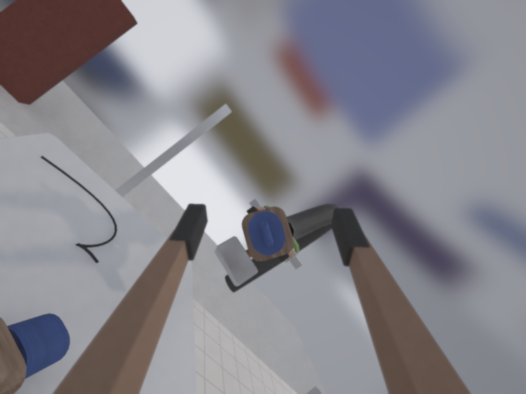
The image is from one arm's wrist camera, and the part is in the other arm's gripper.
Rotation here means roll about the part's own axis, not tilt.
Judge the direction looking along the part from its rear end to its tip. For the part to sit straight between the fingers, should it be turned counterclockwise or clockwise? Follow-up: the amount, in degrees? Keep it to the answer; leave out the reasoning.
Clockwise, 18.3 degrees
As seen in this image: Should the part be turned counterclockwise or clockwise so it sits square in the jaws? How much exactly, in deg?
Counterclockwise, 18.3 degrees
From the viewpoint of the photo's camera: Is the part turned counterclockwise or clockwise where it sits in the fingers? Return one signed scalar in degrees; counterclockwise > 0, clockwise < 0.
-18.3
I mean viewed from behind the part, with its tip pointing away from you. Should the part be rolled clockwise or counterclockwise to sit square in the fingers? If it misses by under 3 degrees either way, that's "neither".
Clockwise
